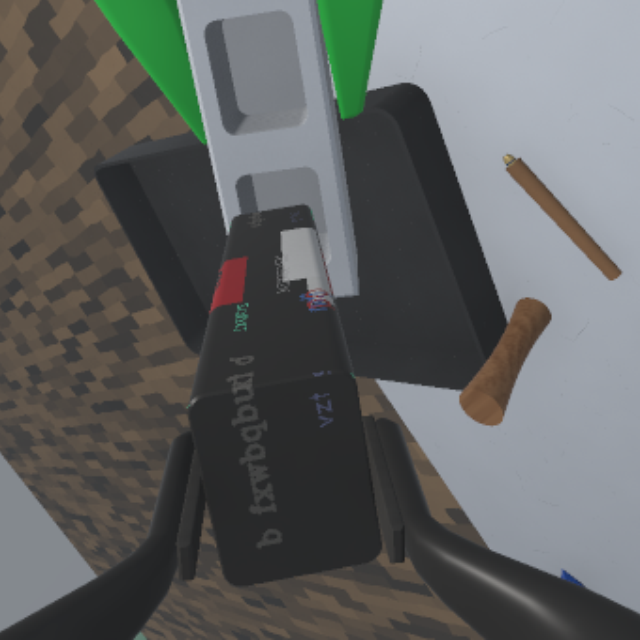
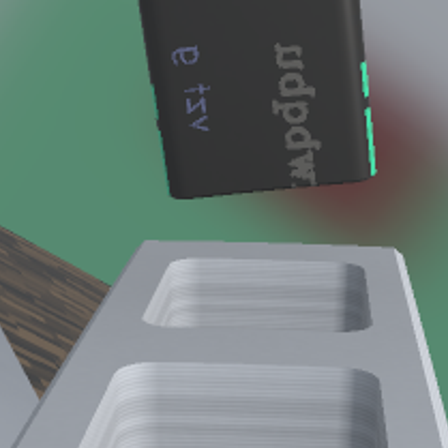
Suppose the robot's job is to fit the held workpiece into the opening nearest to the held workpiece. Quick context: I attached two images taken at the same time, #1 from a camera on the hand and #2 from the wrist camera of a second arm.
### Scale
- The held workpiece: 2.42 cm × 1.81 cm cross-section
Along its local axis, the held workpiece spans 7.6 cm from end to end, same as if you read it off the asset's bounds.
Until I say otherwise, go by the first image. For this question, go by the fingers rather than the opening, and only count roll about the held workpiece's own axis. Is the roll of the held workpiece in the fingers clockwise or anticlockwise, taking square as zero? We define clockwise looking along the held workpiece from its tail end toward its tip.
anticlockwise

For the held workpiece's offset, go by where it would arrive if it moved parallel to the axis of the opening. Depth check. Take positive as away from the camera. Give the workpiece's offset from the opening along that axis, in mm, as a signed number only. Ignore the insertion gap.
+4.5

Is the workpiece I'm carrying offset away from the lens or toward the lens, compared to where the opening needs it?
It's offset away from the lens.

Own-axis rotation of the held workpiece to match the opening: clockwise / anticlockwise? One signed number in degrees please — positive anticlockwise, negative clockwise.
0.0

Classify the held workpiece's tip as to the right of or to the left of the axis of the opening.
right

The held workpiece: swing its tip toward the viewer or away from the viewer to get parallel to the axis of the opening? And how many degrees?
toward, 8.5 deg

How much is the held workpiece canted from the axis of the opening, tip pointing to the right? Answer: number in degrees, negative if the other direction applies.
-4.7

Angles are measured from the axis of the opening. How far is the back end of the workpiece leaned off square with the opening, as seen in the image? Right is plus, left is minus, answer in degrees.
4.7°
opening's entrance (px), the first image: (284, 222)
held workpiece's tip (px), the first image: (279, 261)
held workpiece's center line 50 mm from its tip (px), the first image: (283, 368)
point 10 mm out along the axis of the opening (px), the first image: (279, 238)
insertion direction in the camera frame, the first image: [0.04, -0.32, 0.94]
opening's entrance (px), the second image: (262, 290)
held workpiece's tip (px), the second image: (274, 156)
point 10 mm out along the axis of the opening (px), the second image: (264, 185)
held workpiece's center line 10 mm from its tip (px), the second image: (262, 53)
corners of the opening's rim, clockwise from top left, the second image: (172, 257), (363, 263), (373, 333), (137, 326)
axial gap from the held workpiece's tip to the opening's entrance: 12.0 mm
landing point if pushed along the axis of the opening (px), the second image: (272, 279)
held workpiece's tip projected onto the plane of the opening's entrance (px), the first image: (284, 239)
